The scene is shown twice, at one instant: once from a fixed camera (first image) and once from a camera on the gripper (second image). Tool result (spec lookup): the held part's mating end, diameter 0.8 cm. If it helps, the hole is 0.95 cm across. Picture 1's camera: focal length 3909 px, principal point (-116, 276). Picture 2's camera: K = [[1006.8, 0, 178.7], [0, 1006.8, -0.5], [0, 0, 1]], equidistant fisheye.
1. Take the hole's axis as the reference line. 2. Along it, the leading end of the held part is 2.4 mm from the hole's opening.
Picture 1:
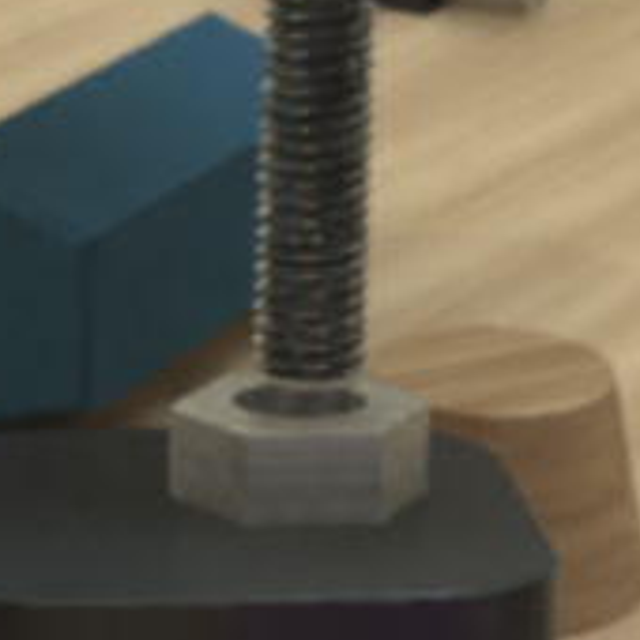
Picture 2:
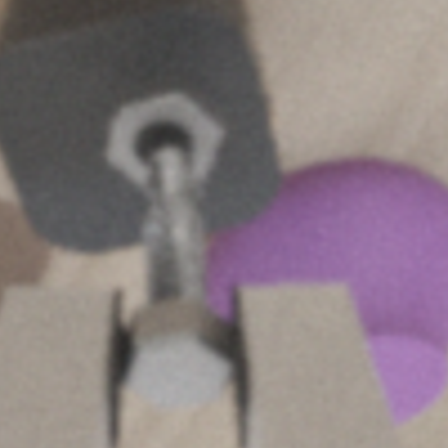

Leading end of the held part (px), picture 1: (308, 377)
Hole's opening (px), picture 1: (299, 400)
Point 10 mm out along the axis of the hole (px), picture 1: (300, 261)
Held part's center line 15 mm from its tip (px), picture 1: (315, 166)
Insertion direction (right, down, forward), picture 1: [0.02, 0.97, 0.23]
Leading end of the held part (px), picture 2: (170, 169)
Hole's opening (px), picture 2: (163, 146)
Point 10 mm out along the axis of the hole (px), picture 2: (163, 185)
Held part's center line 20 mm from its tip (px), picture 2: (174, 256)
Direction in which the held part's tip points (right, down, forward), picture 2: [-0.03, -0.44, 0.90]
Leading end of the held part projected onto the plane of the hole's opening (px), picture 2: (170, 160)
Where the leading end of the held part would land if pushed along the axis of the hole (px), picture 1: (308, 410)
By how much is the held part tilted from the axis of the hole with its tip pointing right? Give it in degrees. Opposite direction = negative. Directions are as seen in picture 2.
-1
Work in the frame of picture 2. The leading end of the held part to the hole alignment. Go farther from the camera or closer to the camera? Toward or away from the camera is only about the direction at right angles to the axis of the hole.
Closer
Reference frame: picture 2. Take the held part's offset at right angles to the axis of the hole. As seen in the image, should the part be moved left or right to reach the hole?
Left
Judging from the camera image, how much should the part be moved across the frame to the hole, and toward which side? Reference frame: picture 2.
1 mm toward the left
